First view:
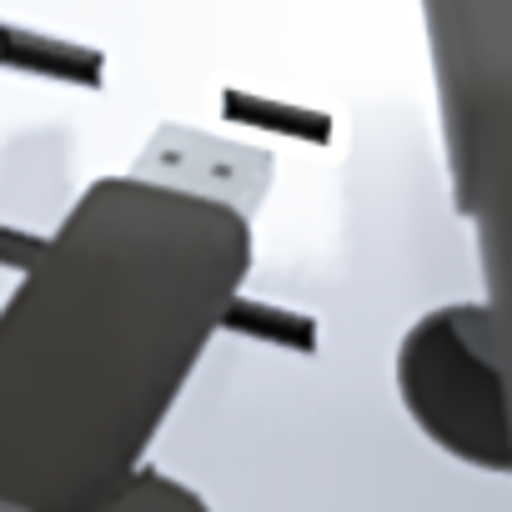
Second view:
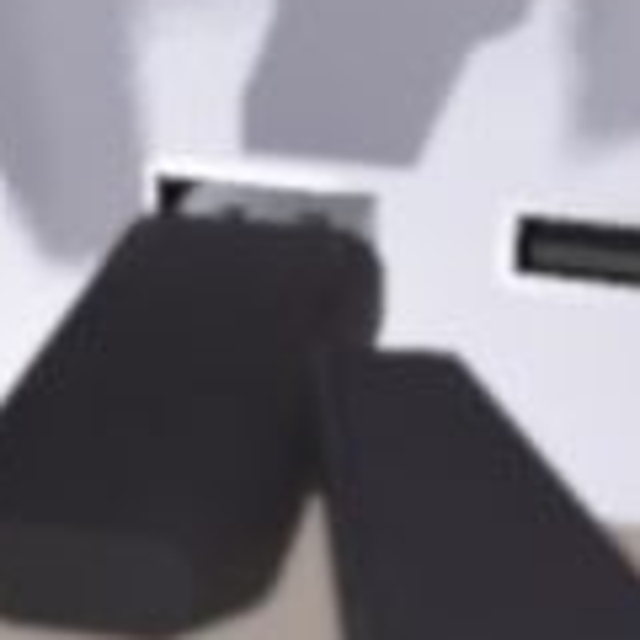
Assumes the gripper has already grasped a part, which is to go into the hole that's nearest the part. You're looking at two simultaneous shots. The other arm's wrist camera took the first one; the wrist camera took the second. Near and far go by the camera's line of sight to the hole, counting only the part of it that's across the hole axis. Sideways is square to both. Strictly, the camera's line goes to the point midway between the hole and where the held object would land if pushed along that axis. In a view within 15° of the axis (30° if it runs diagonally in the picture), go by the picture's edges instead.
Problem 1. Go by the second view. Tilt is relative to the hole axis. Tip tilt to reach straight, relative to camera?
5° toward the camera.
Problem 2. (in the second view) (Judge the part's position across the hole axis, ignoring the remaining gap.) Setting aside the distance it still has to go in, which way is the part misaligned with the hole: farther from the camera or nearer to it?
Nearer
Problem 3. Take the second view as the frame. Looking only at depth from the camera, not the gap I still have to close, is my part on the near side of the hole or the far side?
It's on the near side.
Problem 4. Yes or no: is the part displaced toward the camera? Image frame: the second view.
Yes
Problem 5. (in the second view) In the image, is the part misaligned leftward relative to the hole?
No
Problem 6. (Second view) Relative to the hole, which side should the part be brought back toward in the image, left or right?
Left
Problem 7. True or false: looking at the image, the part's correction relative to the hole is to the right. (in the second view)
False
